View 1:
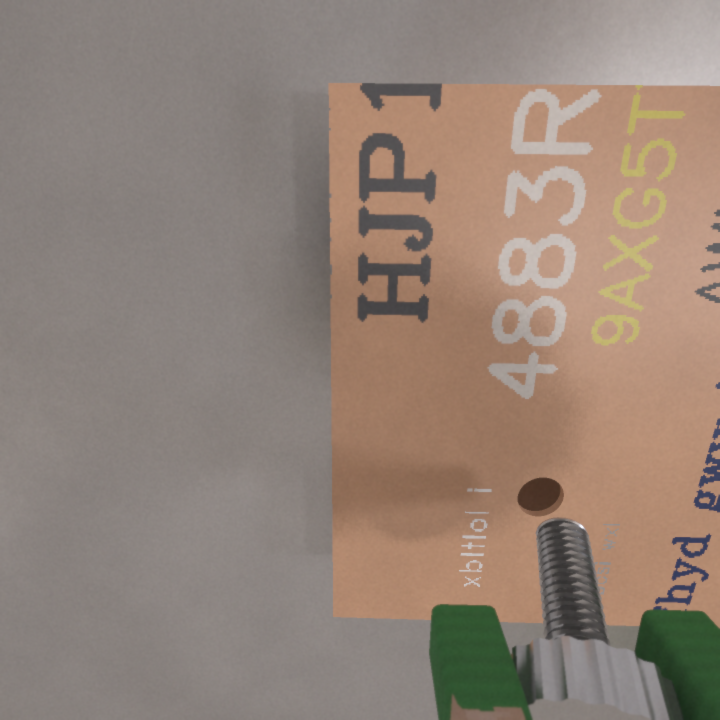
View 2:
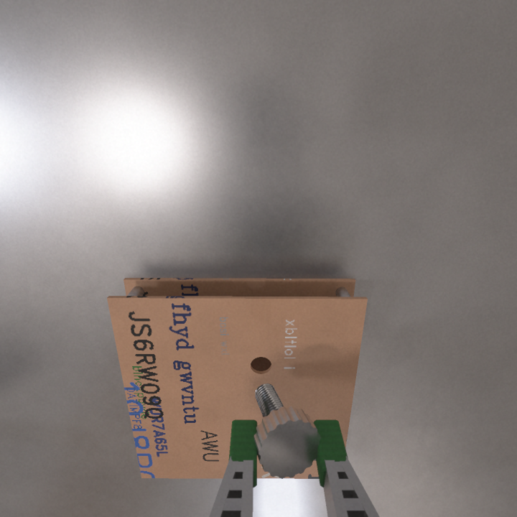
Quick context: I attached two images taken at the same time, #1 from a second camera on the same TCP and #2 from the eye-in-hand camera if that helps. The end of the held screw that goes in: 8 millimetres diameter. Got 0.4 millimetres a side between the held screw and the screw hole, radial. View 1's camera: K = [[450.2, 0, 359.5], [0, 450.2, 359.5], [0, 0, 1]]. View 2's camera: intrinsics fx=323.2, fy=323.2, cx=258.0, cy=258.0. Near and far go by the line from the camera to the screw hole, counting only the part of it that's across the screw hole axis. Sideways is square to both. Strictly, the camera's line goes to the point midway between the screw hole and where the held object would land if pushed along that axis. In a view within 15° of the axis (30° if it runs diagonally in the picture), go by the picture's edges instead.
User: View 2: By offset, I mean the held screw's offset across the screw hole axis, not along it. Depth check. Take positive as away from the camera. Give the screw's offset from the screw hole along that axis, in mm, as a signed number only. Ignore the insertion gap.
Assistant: +2.0

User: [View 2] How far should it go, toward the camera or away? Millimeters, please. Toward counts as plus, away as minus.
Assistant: +2.0 mm

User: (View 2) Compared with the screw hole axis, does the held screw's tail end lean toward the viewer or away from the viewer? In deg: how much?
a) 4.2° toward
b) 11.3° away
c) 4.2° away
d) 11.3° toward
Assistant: d

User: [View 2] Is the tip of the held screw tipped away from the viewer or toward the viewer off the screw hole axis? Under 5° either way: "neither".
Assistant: Away

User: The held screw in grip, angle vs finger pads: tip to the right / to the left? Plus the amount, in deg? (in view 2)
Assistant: 13.9° left
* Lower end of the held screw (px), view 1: (561,533)
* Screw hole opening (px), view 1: (540,497)
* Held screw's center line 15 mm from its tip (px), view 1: (573,622)
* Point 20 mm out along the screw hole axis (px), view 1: (588,578)
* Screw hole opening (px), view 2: (261,365)
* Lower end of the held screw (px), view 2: (264,392)
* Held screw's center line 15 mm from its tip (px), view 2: (276,418)
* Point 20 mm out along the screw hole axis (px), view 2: (261,404)
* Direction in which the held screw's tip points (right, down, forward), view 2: [-0.24, -0.17, 0.96]
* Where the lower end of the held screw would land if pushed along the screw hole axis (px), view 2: (264,369)
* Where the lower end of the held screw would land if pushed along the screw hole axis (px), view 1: (534,488)

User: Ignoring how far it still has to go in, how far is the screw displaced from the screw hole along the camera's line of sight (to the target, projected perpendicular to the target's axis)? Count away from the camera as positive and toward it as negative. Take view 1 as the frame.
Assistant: -2.4 mm

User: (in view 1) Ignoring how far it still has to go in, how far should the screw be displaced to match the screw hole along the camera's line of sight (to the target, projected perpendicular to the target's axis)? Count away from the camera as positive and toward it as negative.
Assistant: +2.4 mm
